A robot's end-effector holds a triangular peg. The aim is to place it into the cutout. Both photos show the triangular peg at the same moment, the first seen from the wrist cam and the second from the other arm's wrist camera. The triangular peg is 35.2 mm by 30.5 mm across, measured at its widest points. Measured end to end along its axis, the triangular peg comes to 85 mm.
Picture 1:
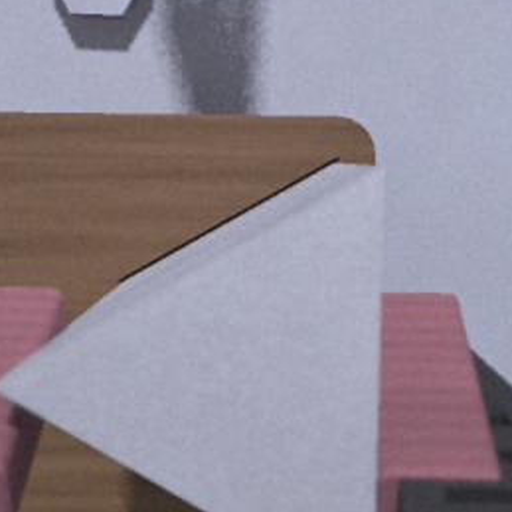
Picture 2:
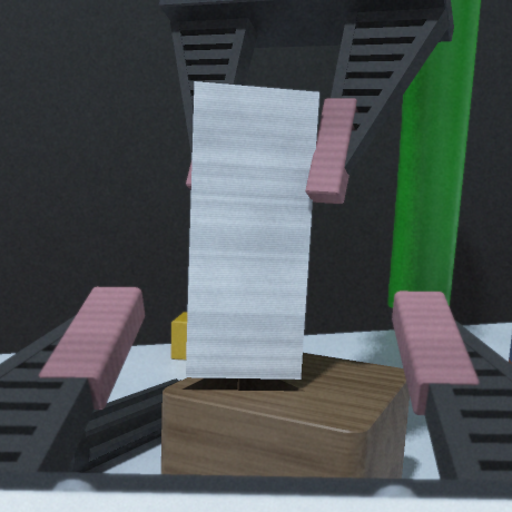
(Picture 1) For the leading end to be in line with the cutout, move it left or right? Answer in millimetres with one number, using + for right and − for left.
0

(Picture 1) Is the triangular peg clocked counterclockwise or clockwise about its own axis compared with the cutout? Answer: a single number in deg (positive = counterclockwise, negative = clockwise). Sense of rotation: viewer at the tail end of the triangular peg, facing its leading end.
0

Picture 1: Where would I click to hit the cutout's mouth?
[263, 282]

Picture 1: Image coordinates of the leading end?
[263, 282]

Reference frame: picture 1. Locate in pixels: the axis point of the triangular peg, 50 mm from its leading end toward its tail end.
[256, 329]

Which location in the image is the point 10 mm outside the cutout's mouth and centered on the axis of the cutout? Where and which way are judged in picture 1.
[262, 289]

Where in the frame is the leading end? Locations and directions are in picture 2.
[242, 368]

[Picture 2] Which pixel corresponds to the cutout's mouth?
[242, 379]

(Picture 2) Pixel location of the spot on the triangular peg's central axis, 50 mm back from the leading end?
[249, 212]

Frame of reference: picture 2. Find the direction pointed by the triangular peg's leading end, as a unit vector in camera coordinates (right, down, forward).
[-0.06, 0.98, 0.18]

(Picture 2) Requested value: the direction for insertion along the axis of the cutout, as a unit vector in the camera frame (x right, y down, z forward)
[-0.06, 0.98, 0.18]

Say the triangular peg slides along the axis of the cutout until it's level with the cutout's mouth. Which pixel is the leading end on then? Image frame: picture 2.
[241, 379]

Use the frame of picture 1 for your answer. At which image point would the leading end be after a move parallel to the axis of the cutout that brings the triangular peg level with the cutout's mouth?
[263, 280]
